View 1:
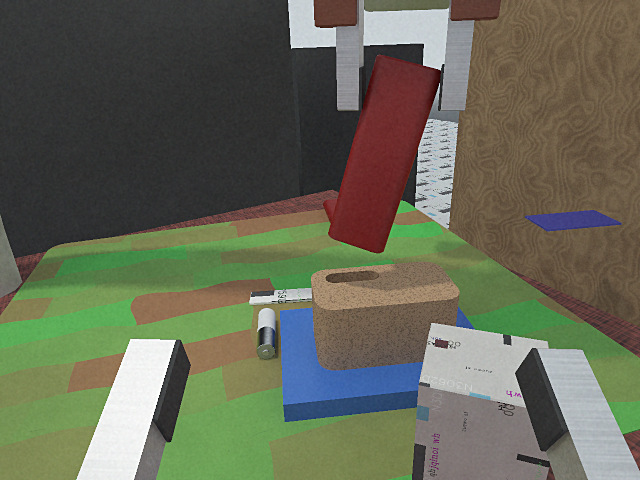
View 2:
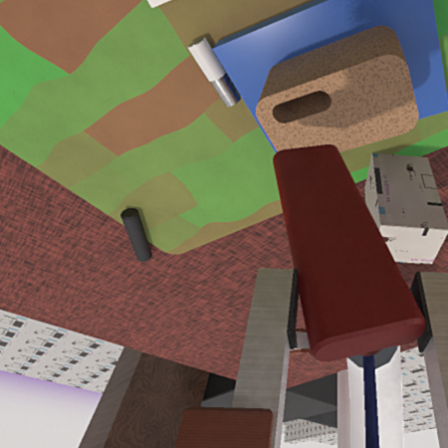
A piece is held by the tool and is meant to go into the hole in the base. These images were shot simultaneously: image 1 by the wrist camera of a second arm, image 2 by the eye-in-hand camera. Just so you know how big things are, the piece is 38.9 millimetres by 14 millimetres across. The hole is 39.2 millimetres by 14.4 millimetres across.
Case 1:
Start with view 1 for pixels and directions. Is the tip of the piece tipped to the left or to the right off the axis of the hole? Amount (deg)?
Left, 16°

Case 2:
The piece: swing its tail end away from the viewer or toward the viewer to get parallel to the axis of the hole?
Toward

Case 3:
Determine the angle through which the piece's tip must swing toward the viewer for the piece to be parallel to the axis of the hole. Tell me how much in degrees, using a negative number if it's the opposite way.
-3

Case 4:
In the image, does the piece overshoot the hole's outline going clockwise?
Yes.

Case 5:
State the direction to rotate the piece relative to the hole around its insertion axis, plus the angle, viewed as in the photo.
counterclockwise, 22°

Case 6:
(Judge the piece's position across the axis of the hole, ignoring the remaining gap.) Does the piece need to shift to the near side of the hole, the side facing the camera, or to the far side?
far

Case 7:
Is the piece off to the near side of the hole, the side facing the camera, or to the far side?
near
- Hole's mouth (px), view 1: [352, 276]
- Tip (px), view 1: [355, 243]
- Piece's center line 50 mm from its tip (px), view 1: [377, 171]
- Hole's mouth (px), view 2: [301, 107]
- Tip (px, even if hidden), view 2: [306, 156]
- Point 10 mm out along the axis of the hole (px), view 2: [299, 116]
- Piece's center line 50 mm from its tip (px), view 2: [325, 212]
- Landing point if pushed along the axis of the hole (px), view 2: [309, 125]
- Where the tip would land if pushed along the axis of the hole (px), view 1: [355, 286]

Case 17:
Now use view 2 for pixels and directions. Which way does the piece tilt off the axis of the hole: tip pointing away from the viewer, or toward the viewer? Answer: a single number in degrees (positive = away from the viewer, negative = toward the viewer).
8

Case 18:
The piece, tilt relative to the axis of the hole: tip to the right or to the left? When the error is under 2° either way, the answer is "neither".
Left

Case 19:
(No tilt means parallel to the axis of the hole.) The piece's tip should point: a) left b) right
b
